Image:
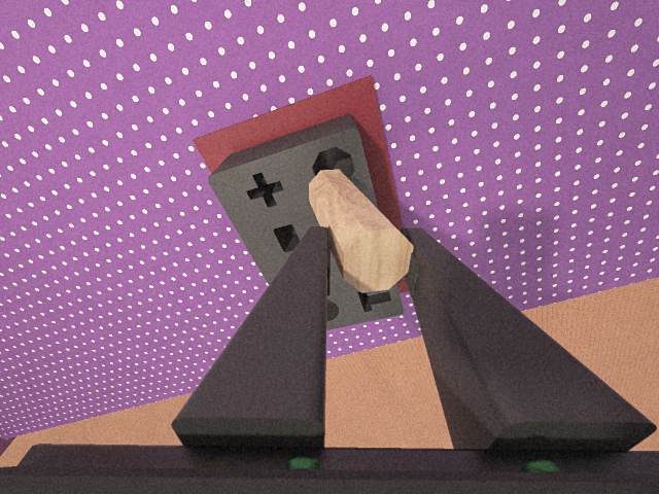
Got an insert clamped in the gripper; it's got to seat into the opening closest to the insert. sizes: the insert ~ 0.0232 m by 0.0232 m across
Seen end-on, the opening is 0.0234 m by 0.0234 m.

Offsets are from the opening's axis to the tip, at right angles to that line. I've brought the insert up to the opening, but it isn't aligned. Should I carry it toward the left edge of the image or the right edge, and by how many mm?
The right edge, 2.3 mm
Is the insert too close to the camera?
No.
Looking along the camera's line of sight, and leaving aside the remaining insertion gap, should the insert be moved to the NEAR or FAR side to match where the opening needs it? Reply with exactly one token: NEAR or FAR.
NEAR
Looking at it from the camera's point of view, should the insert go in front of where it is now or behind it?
front
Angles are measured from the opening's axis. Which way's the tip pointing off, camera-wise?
Away from the camera.
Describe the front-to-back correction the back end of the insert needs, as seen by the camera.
Leaning away from the camera
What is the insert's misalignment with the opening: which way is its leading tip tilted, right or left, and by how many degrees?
Left, 12 degrees
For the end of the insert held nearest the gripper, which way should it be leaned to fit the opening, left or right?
left
